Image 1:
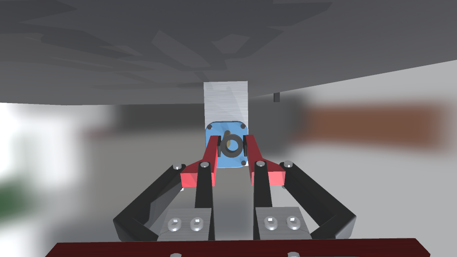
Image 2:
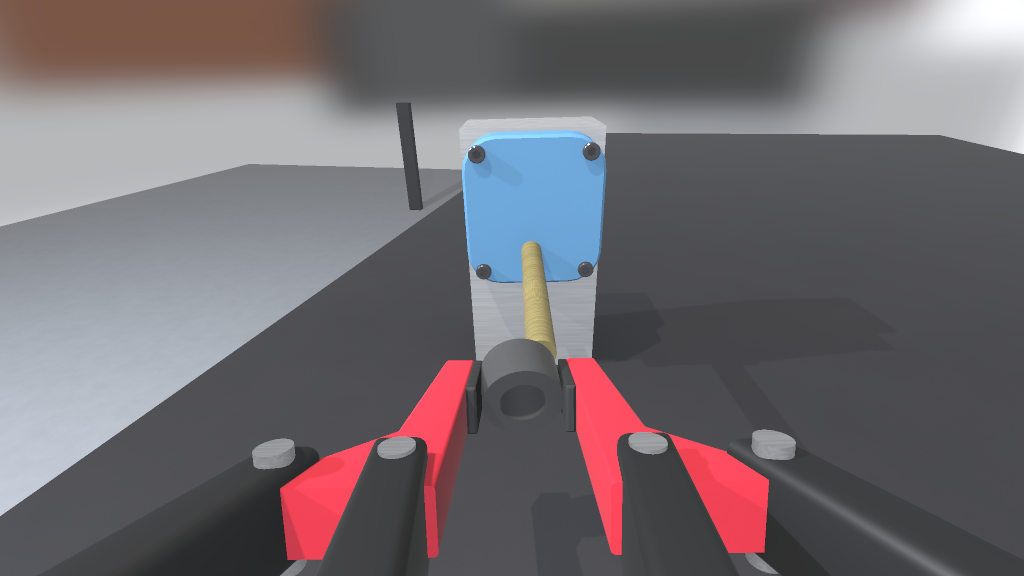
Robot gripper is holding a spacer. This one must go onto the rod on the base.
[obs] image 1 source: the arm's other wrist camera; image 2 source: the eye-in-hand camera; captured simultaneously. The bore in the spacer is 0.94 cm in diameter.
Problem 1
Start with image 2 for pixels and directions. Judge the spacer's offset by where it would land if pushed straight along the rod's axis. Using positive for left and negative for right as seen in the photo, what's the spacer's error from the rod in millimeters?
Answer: +5.3 mm
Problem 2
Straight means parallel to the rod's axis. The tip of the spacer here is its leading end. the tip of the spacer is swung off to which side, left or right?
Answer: left
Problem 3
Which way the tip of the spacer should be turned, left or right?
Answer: It should be turned to the right.
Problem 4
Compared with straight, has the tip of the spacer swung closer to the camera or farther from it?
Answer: closer
